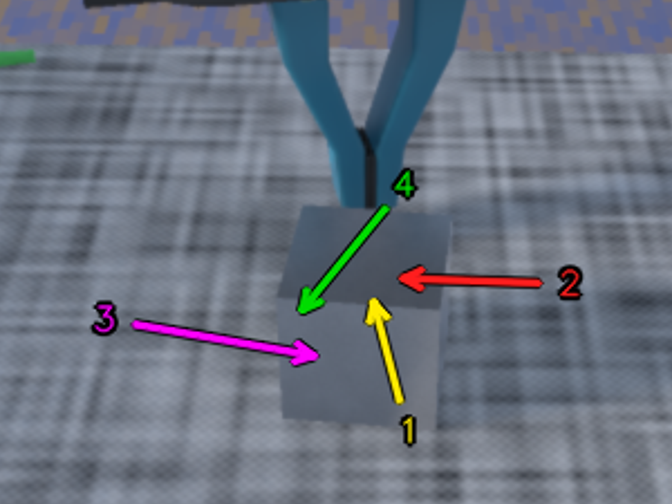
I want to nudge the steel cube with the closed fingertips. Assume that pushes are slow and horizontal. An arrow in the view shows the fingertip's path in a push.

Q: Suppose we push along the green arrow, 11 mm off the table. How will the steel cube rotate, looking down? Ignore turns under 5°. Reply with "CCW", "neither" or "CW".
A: CCW
